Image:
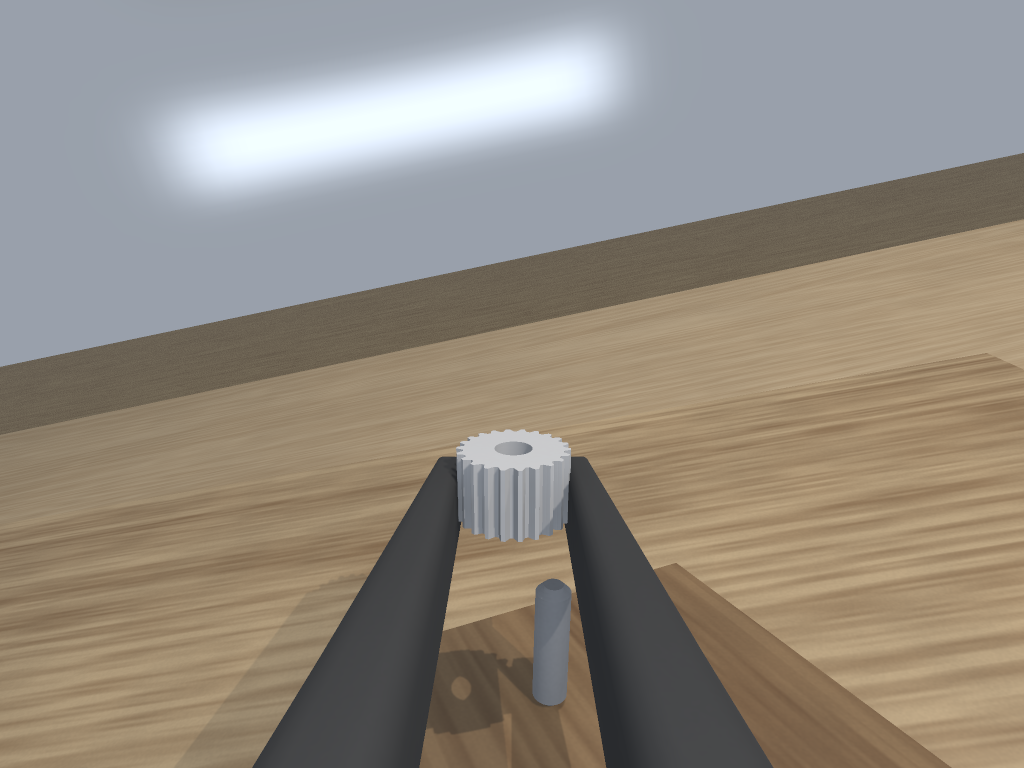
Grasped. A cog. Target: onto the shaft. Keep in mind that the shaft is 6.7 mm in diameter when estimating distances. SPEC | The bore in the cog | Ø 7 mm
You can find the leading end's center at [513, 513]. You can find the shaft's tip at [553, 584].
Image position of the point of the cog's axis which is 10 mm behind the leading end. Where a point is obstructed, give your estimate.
[513, 464]
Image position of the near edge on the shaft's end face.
[553, 590]
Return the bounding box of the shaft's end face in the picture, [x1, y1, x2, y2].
[543, 578, 563, 590]
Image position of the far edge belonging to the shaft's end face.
[553, 578]
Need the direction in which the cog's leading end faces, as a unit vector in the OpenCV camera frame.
[0.00, 0.97, 0.26]
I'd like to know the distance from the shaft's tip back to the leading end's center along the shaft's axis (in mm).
12 mm
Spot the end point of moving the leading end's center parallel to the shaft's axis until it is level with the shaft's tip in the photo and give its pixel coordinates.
[512, 568]
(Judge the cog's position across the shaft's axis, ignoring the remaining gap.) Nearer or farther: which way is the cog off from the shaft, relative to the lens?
Farther
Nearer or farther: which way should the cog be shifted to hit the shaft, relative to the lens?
Nearer
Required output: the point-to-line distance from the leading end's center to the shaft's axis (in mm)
9 mm
